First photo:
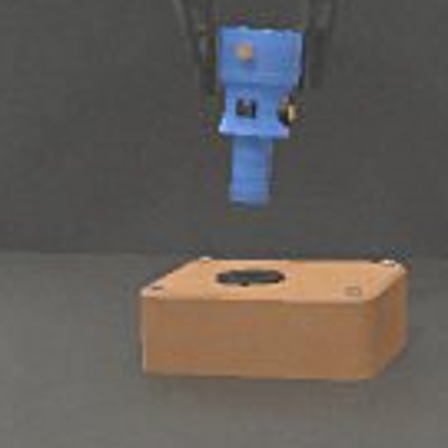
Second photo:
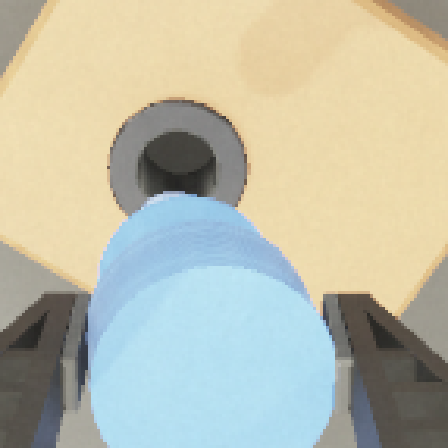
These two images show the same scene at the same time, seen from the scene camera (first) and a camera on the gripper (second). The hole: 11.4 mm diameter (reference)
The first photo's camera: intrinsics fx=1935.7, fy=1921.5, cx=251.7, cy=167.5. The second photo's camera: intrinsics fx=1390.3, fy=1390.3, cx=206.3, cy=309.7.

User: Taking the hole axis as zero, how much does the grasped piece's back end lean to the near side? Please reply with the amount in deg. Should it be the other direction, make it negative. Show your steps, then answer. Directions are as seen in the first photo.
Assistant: If it were straight, the grasped piece would be seen about 82° from end-on
It's seen about 85° from end-on
Its back end leans 85 - 82 = 3° to the far side, so its tip points to the near side
Answer: -3

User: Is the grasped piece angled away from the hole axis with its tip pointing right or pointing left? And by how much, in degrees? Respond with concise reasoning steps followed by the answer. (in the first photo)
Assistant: Tip at (249, 200)
30 mm back along its center line: (256, 96)
If it were straight, that would be at (246, 96)
The difference has a component of 10.3 px right
At about 3.53 px/mm, that's 10.3 / 3.53 = 2.9 mm
Its back end leans asin(2.9 / 30) = 6° that way, so its tip points left
Answer: 6° left

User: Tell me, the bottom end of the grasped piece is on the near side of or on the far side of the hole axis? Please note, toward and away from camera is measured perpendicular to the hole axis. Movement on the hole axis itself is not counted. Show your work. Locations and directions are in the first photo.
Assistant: The first photo: tip at (249, 200), hole at (249, 274)
The second photo: tip at (172, 231), hole at (177, 171)
Let g be the gap along the axis, d the offset away from the first photo's camera, and s the offset to the right in the first photo
s ≈ 0.3 mm
In the first photo it looks 21.3 mm out along the axis: 0.99 g + 0.17 d = 21.3
In the second photo it looks 7.6 mm out along the axis: 0.26 g - 0.94 d + 0.2 s = 7.6
Solving: g = 21.9 mm, d = -2.0 mm
Answer: near side
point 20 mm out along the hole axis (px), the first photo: (248, 206)
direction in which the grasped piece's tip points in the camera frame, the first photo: [-0.07, 0.99, 0.08]
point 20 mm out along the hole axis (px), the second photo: (174, 212)
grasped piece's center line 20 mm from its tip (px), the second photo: (186, 283)
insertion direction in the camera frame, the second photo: [0.00, -0.36, 0.93]
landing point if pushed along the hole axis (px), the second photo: (176, 184)
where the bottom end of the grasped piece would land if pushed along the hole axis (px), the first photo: (251, 275)
